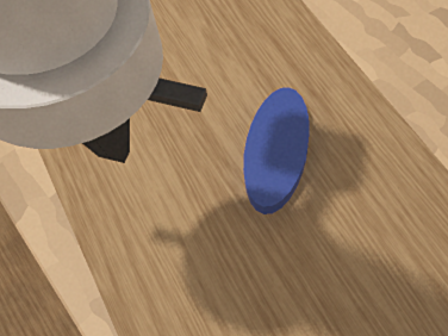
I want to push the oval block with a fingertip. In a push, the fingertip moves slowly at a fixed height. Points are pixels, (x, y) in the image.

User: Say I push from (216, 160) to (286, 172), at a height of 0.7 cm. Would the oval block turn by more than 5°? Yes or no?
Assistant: Yes

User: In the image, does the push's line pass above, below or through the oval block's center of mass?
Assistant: Below it
